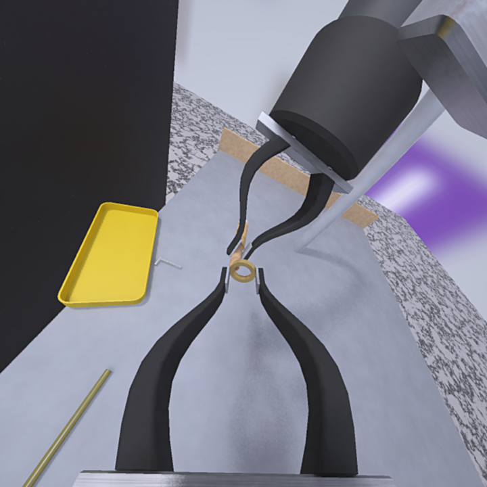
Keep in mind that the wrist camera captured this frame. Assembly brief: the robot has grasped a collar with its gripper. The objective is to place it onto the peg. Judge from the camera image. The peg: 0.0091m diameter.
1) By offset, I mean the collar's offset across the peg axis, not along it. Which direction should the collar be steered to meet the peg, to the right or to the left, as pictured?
It should be steered to the left.

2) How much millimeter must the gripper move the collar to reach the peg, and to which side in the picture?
8 mm to the left

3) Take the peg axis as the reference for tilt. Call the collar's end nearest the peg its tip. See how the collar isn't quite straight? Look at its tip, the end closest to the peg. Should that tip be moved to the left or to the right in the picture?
Left

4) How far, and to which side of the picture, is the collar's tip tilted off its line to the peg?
5° to the right
